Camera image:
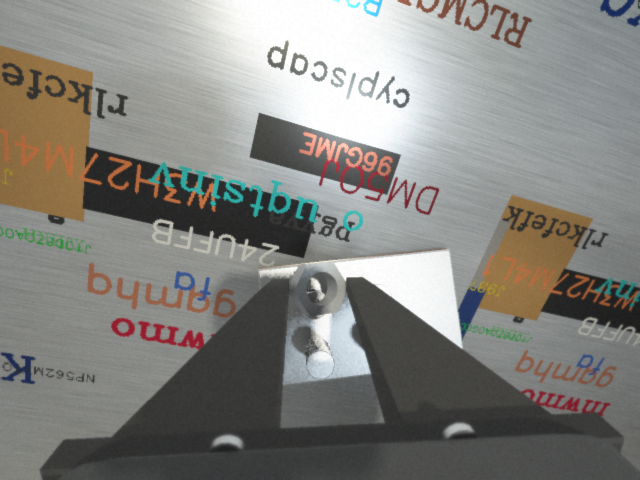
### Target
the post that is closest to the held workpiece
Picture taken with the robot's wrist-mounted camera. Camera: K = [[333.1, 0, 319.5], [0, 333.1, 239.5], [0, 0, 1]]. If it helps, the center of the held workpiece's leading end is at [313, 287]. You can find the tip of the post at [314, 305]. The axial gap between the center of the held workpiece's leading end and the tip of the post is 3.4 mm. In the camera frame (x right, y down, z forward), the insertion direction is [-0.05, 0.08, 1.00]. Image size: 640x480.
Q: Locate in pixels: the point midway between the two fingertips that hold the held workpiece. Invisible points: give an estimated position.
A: [317, 284]
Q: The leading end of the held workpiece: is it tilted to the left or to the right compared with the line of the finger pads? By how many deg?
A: 18 degrees left
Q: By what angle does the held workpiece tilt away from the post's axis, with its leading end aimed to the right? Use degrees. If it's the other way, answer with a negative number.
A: -18
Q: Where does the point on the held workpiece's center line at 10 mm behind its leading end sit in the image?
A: [322, 288]
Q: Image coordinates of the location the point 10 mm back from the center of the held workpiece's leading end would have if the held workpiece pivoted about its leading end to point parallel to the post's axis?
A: [313, 288]
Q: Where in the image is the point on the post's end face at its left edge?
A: [300, 305]
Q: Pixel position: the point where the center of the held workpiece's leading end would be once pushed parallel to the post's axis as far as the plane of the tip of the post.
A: [312, 286]
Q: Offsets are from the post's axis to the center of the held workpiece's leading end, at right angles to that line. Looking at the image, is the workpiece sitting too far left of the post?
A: Yes
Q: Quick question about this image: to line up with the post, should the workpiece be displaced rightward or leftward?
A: It should be displaced rightward.
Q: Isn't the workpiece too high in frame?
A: Yes
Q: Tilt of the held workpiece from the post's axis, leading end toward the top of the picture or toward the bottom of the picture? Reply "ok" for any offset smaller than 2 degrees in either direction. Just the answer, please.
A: ok
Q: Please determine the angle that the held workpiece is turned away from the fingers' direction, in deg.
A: 27
